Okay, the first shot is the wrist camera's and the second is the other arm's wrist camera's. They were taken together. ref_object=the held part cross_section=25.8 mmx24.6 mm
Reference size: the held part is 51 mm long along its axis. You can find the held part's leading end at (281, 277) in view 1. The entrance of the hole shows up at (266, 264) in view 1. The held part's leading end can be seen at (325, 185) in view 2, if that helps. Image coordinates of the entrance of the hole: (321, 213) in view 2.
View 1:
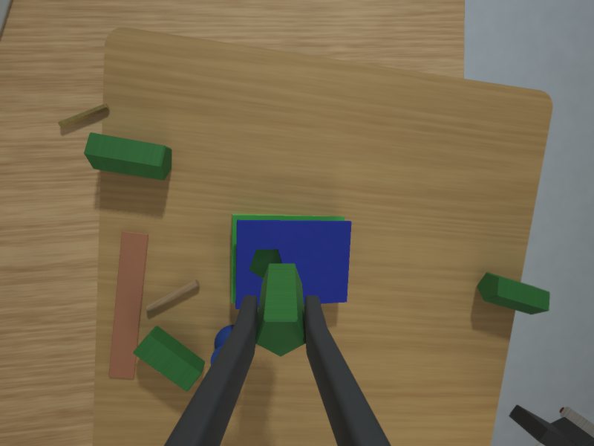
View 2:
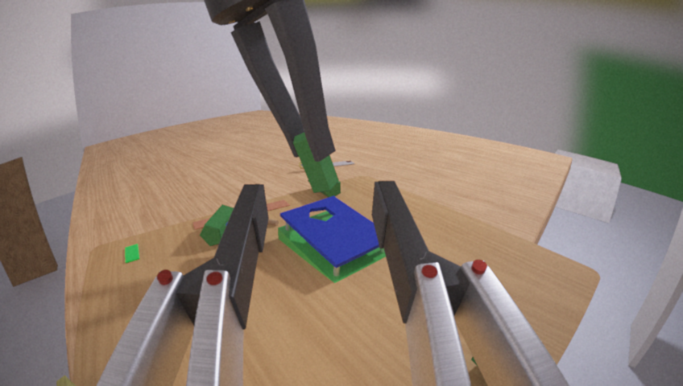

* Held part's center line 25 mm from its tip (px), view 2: (315, 161)
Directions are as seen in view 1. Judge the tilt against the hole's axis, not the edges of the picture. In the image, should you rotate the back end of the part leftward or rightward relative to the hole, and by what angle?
Rightward, 12°
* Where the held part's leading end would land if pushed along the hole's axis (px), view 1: (272, 264)
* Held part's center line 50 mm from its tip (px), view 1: (280, 336)
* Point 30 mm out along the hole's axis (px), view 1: (274, 275)
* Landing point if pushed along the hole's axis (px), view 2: (323, 215)
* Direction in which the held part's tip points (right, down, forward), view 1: [-0.02, -0.41, 0.91]
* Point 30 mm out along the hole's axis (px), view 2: (322, 185)
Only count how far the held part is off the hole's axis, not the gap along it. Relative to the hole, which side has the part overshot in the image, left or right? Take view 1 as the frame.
Right
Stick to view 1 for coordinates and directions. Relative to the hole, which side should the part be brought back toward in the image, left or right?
Left
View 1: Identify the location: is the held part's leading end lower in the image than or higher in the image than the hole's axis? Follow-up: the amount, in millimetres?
Lower, 0.7 mm
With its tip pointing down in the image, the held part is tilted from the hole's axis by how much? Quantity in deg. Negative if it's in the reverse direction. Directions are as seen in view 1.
-17
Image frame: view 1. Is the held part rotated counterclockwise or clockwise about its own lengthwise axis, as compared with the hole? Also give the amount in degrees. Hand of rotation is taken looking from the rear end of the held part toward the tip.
Counterclockwise, 3 degrees
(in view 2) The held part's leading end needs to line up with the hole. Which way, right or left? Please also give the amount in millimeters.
Left, 2.3 mm
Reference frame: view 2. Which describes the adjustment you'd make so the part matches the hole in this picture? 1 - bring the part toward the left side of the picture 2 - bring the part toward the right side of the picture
1
